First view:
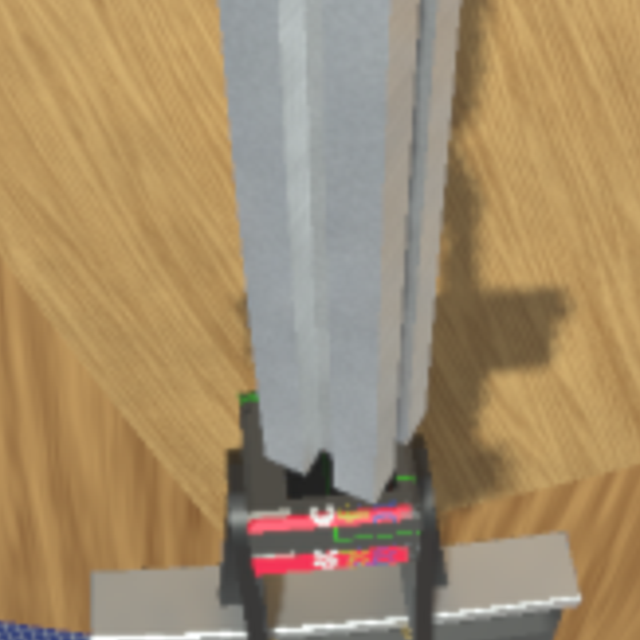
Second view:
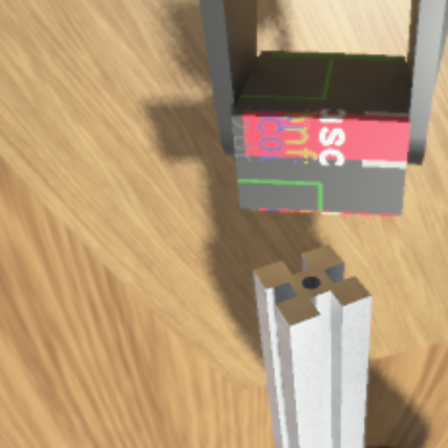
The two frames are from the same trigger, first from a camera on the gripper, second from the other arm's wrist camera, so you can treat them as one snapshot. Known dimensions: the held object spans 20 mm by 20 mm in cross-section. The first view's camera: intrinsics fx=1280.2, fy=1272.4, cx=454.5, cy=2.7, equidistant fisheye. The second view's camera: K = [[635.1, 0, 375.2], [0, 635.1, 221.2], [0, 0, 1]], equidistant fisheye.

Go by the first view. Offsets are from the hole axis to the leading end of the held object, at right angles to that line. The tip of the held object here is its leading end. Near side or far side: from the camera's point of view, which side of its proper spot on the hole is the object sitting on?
Near side

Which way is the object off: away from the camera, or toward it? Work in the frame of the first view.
toward
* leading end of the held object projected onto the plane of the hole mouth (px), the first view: (347, 494)
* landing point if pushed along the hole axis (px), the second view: (309, 199)
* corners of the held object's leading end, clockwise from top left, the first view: (320, 368), (425, 411), (374, 504), (265, 457)
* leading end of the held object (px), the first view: (346, 434)
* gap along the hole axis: 23.1 mm
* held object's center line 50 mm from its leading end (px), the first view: (344, 259)
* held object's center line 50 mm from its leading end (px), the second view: (315, 411)
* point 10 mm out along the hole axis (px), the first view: (336, 421)
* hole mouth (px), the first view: (337, 447)
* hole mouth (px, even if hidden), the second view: (317, 172)

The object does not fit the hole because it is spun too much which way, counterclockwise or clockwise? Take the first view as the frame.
clockwise

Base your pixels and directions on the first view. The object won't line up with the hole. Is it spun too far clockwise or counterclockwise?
It's spun 32.1° too far clockwise.
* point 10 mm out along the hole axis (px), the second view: (318, 209)
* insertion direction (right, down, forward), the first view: [-0.06, 0.75, 0.66]

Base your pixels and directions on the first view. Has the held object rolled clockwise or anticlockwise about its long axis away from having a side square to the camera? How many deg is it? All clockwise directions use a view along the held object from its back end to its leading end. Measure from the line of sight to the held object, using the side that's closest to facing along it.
clockwise, 26.8°
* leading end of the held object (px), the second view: (311, 282)

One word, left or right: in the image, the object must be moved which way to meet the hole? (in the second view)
right

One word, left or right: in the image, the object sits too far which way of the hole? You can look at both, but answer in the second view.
left

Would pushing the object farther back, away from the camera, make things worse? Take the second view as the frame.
No

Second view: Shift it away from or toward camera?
Away
